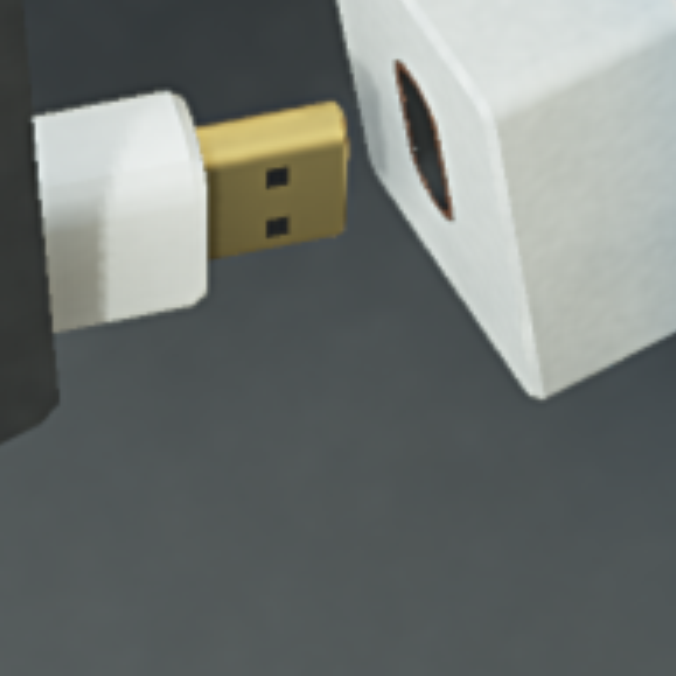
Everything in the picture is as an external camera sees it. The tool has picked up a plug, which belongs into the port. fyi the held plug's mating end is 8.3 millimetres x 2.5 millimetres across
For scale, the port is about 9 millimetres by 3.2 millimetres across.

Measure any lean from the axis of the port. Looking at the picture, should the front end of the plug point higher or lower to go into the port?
higher
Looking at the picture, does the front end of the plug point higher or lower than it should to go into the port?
lower
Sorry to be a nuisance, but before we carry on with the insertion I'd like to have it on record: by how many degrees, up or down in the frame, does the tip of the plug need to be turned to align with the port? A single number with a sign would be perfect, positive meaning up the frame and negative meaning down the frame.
+15.2°
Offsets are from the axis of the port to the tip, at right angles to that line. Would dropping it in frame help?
Yes
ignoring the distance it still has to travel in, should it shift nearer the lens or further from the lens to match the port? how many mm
nearer the lens, 3.5 mm
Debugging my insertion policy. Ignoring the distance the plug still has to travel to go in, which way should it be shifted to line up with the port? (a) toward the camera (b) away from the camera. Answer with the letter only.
a
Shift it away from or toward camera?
Toward
